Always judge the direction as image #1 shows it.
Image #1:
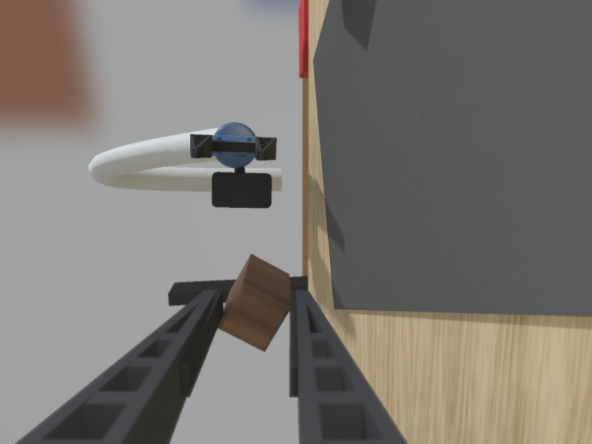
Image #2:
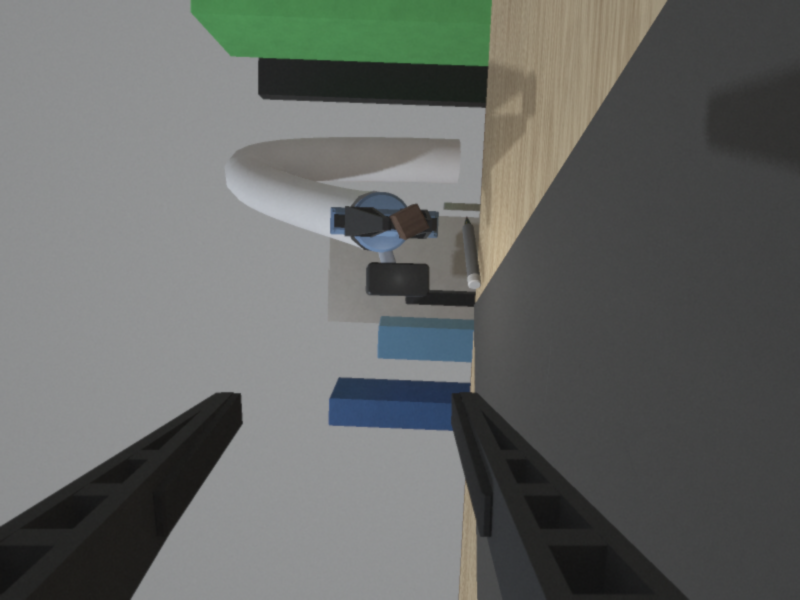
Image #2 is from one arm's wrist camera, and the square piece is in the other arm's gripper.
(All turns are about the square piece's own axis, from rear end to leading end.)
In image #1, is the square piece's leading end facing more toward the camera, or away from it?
away
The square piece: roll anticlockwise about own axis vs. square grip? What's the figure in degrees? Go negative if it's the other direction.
-30
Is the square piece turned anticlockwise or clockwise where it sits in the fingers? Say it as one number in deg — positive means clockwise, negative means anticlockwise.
30
